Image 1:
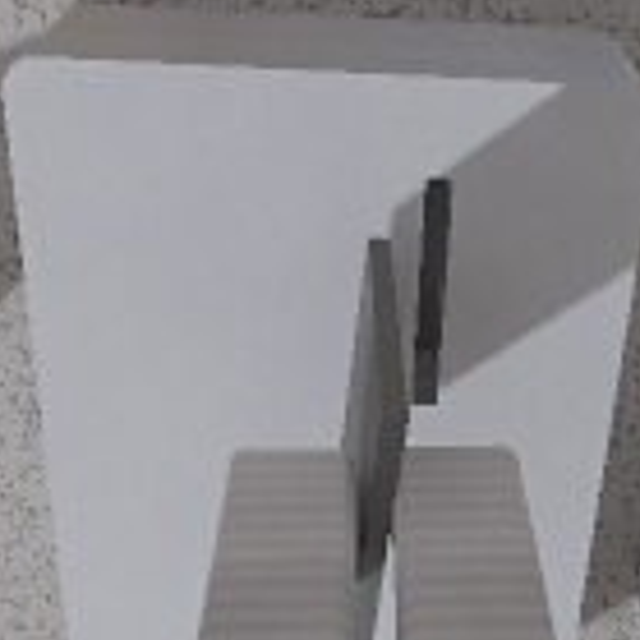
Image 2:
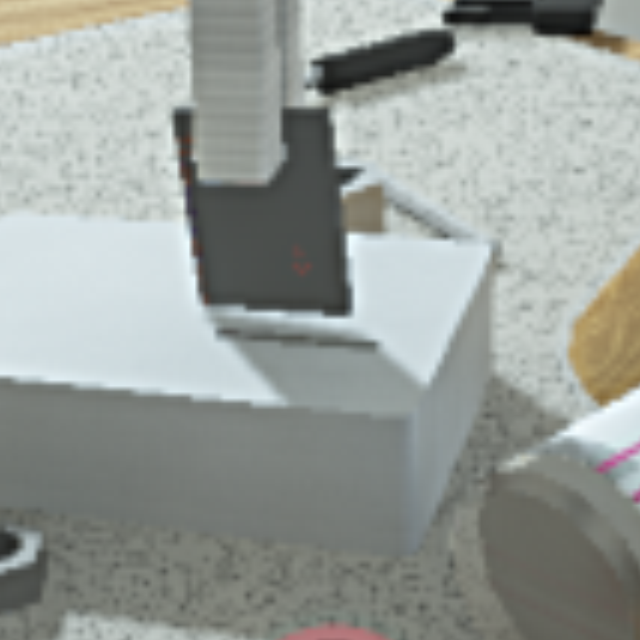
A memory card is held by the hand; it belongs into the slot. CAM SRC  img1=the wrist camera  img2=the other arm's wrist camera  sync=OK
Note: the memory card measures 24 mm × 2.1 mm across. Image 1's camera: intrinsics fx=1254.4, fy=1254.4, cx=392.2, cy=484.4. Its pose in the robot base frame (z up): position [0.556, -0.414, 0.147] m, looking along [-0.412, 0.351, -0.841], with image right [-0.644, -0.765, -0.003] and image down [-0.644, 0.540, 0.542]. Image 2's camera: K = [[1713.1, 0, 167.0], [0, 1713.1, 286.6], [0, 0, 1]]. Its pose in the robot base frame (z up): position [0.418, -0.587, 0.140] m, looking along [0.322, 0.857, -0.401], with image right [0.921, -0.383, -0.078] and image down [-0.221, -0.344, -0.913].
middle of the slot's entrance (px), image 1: x=431, y=297
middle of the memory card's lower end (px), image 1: x=364, y=346
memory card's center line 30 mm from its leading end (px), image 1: x=375, y=528
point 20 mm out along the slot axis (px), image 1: x=436, y=393
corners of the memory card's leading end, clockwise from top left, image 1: x=367, y=235, x=389, y=237, x=360, y=445, x=341, y=443
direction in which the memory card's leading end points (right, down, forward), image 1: [-0.05, -0.59, 0.81]
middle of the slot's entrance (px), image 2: x=296, y=339
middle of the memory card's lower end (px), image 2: x=276, y=309
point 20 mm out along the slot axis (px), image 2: x=289, y=211
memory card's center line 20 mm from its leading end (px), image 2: x=259, y=186
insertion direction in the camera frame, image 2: [0.08, 0.91, 0.40]
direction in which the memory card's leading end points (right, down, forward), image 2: [0.14, 0.89, 0.43]
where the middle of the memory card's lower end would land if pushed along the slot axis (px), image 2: x=276, y=318
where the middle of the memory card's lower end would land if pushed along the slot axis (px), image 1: x=364, y=339

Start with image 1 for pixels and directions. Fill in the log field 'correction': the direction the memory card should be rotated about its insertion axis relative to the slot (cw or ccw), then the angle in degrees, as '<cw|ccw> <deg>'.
ccw 4.7

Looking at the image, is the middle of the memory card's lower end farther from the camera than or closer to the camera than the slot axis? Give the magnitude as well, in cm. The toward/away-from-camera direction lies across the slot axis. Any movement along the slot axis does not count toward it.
farther, 0.47 cm

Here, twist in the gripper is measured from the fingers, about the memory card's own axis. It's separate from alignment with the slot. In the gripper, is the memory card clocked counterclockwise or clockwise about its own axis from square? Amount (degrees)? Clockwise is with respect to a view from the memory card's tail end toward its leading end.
clockwise, 7.7°

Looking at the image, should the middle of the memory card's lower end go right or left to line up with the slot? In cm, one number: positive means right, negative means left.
0.68

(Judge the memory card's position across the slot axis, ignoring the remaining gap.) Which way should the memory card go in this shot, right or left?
It should go right.

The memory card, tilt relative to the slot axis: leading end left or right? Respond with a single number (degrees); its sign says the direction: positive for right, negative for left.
-3.0

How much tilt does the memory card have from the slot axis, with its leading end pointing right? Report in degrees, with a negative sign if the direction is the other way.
-3.0
